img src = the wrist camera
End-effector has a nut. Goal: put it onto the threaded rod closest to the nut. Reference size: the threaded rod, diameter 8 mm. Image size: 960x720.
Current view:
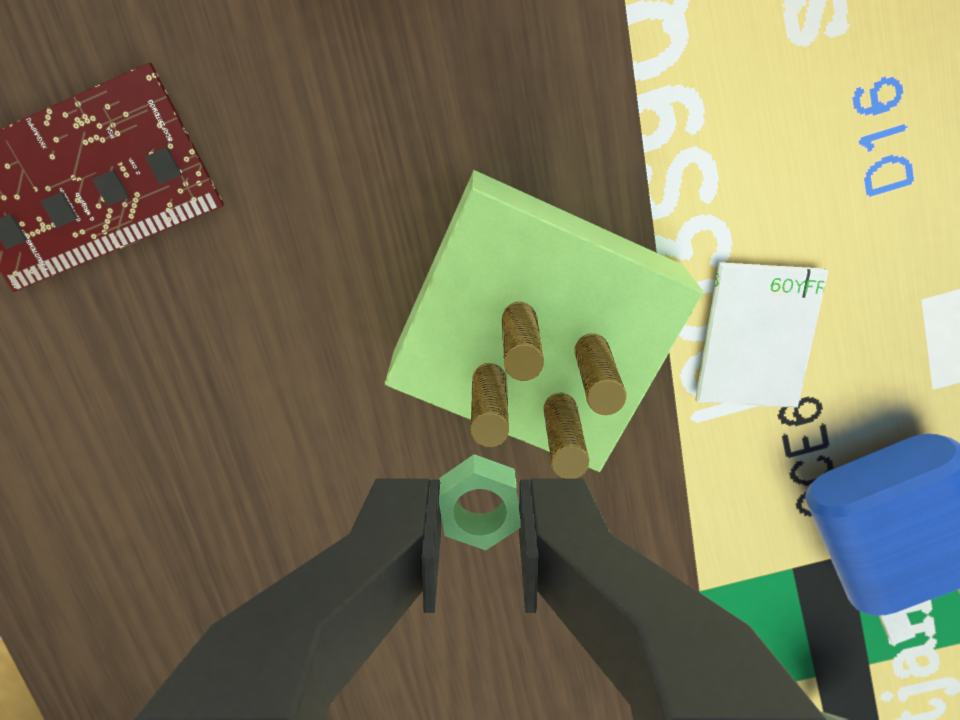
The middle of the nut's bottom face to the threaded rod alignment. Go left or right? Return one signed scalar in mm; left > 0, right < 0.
-2
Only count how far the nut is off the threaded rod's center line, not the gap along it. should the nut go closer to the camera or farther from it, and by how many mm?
farther from the camera, 1 mm
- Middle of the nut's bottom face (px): [479, 491]
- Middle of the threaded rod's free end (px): [489, 430]
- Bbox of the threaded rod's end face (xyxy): [470, 413, 508, 447]
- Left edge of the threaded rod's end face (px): [470, 430]
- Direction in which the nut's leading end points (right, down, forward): [0.00, -0.36, 0.93]
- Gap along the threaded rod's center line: 25 mm
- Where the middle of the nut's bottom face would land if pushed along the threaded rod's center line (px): [480, 424]
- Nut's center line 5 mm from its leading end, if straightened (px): [479, 507]
